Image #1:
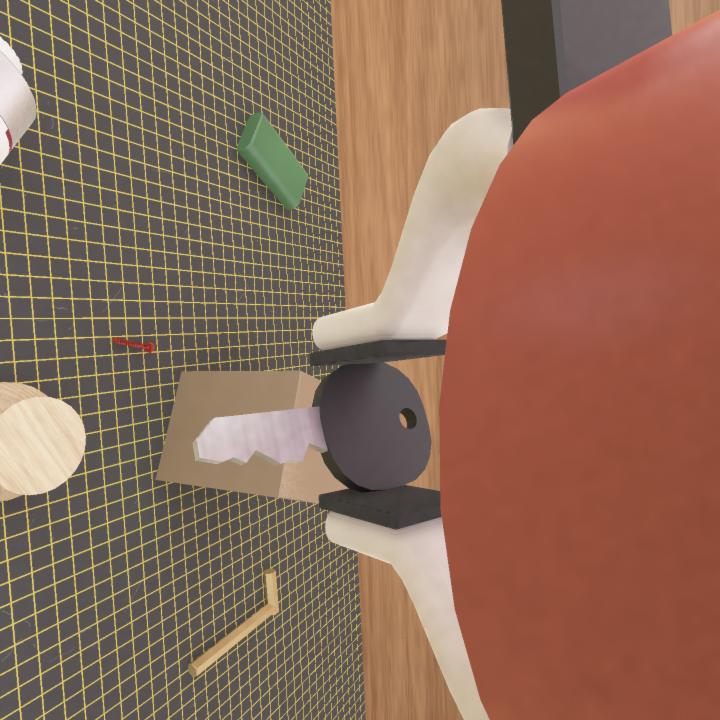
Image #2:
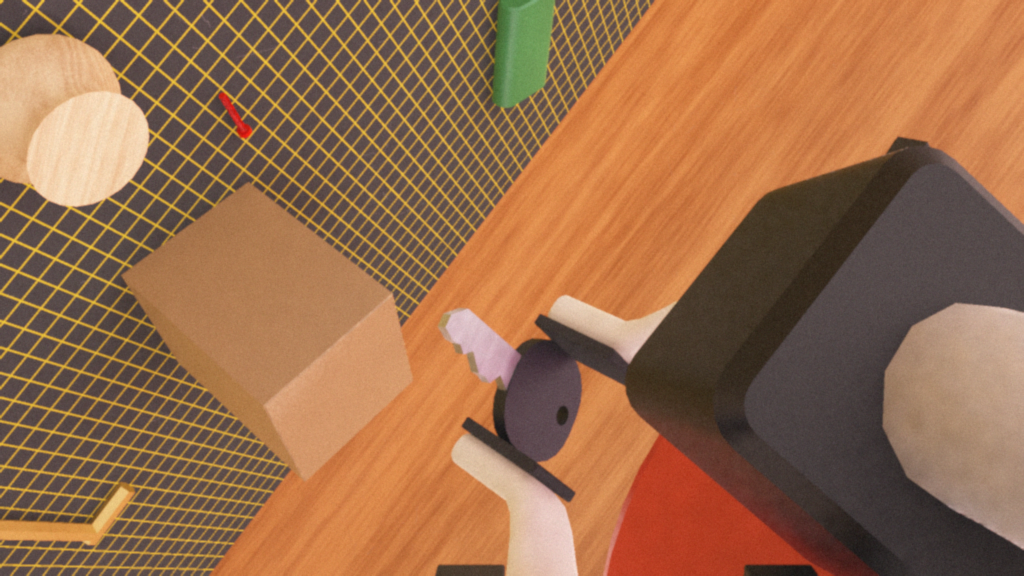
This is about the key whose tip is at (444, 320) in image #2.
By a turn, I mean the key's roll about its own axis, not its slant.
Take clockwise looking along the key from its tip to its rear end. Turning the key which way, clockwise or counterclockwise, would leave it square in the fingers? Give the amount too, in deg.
16° clockwise
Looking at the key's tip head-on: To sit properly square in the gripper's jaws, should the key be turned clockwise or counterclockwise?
Clockwise
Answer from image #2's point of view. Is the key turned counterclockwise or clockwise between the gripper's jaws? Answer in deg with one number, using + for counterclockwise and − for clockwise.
16
